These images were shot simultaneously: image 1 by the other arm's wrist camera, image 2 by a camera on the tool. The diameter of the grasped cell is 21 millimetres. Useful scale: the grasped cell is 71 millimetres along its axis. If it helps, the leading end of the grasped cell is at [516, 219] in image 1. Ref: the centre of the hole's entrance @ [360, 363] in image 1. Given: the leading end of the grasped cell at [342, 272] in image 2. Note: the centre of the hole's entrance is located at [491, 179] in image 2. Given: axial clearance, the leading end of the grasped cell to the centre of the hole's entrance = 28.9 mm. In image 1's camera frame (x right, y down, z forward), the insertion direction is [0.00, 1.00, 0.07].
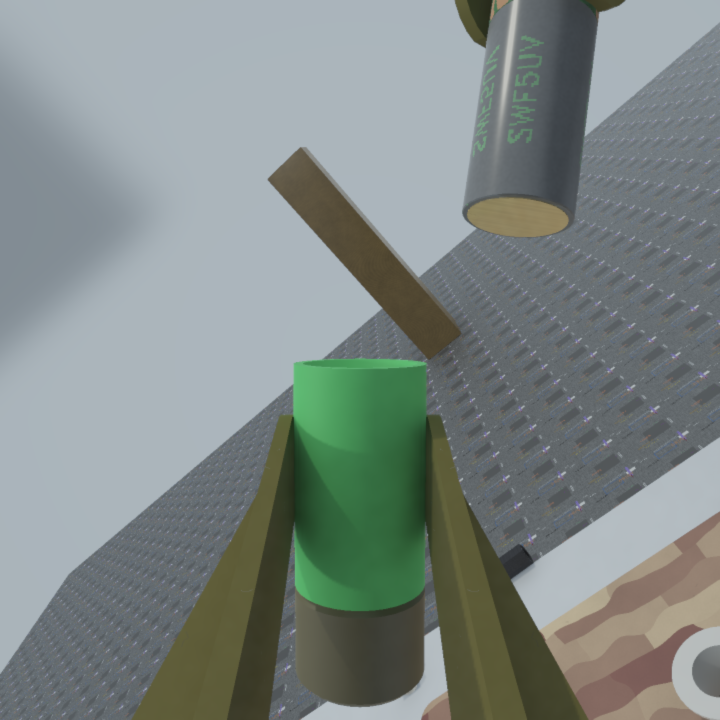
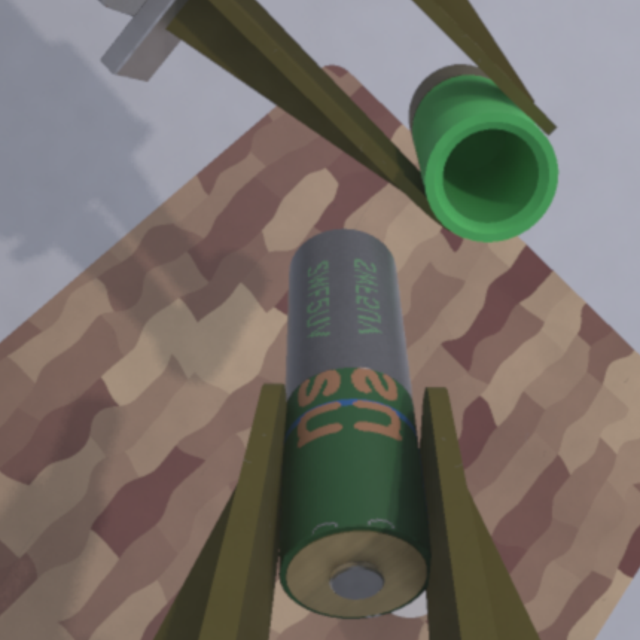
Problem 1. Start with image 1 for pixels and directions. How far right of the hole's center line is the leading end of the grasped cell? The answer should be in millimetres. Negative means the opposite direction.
32
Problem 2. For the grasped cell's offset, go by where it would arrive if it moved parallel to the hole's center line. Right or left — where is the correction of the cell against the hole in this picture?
Left
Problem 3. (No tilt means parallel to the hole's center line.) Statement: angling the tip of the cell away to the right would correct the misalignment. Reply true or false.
true
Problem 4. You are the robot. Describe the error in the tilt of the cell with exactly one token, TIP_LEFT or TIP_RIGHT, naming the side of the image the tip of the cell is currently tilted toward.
TIP_LEFT
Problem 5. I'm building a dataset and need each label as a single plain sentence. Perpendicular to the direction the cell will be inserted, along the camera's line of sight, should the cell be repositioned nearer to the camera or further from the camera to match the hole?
It should be repositioned further from the camera.
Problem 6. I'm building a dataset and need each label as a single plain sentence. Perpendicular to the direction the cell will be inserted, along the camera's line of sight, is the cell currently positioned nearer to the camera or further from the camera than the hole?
It is positioned nearer to the camera.
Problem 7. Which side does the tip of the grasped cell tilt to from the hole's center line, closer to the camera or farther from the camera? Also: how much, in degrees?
Closer, 12°
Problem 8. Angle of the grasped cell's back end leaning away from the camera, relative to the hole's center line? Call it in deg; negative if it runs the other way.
12
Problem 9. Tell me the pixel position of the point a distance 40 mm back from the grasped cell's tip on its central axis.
[541, 29]
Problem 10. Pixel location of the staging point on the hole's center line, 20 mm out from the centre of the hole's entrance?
[360, 272]
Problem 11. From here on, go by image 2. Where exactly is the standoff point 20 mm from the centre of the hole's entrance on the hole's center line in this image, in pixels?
[505, 205]
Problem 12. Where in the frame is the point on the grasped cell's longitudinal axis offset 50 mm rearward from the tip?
[351, 464]
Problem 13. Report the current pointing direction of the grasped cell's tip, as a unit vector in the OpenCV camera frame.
[-0.05, -0.62, 0.78]
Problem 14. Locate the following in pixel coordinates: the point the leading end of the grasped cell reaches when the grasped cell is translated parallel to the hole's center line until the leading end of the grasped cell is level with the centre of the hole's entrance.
[344, 226]
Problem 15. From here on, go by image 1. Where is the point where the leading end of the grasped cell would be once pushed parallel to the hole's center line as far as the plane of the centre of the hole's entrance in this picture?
[514, 369]
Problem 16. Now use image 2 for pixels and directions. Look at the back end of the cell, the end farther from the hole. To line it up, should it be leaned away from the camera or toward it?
Toward it
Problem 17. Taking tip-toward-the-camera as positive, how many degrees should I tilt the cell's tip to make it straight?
-15 degrees
